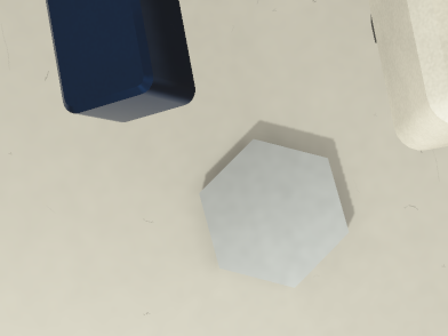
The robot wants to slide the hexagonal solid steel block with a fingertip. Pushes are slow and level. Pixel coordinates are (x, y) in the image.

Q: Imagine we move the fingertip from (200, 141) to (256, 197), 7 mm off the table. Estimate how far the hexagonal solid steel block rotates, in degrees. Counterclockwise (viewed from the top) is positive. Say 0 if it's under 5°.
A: 0
